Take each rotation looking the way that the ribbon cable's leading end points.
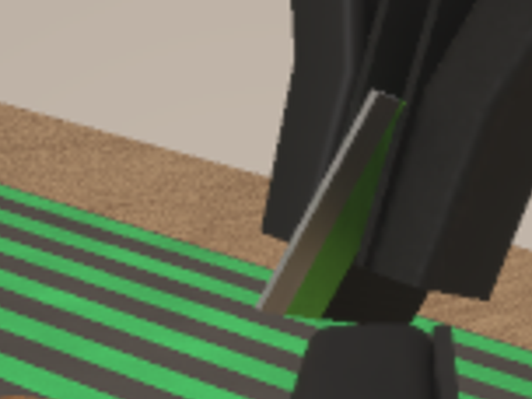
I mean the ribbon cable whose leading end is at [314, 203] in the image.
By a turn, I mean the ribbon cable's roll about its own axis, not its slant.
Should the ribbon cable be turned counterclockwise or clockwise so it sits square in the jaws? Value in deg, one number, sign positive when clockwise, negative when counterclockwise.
+16
